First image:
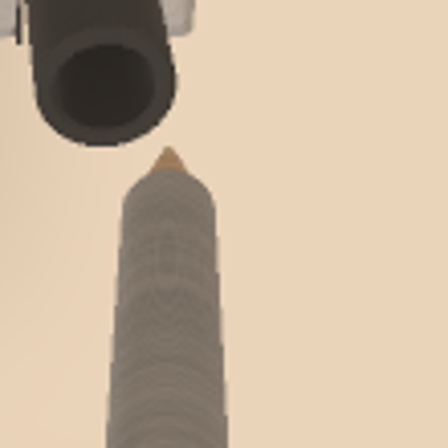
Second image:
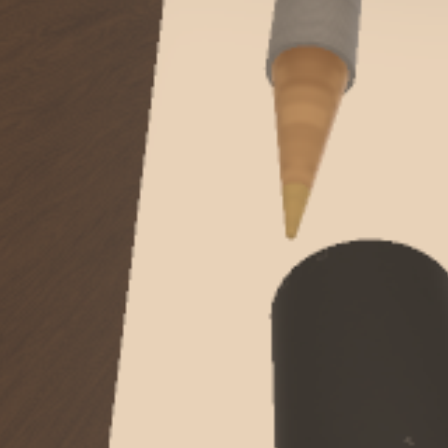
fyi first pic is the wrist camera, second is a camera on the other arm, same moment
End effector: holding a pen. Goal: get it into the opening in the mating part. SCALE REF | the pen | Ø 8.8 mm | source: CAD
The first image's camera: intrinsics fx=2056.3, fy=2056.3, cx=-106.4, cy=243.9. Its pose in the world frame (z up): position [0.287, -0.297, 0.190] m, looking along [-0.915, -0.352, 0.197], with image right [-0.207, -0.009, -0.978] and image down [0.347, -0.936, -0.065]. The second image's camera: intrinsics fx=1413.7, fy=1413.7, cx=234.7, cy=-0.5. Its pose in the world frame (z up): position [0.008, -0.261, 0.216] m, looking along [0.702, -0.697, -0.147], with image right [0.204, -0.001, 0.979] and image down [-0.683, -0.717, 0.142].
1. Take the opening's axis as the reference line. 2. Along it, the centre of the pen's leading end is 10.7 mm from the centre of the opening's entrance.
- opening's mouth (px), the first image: (106, 89)
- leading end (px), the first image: (168, 149)
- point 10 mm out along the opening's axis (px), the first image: (114, 140)
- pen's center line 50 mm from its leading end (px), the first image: (167, 339)
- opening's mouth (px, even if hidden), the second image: (365, 311)
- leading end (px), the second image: (290, 236)
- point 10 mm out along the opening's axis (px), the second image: (356, 234)
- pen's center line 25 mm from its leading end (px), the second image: (314, 34)
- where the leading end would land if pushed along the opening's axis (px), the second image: (295, 318)
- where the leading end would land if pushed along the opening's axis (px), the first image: (158, 95)
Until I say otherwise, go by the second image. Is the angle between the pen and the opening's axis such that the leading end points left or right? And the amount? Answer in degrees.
left, 9°
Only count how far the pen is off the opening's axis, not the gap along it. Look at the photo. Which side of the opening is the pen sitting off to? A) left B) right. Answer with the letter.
A
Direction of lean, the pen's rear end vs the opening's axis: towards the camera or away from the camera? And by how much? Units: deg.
towards, 15°
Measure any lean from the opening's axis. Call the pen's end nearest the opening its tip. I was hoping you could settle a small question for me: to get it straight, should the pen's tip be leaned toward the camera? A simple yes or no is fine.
Yes
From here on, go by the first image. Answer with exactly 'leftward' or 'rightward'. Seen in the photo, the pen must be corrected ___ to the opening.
leftward
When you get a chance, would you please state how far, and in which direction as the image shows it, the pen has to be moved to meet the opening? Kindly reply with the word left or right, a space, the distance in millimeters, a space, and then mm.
left 5.4 mm
